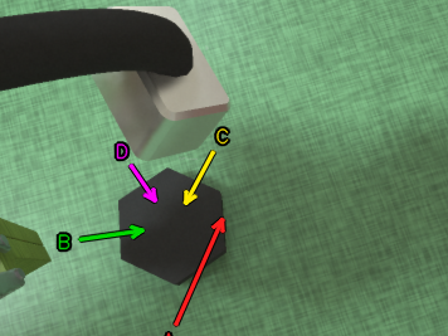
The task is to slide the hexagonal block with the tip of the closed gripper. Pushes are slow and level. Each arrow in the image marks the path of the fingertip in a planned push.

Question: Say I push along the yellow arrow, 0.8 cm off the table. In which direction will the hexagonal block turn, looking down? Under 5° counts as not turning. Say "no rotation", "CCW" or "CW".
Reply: no rotation

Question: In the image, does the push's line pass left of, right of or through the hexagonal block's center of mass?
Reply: Through it

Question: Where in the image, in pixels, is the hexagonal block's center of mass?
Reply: (173, 226)
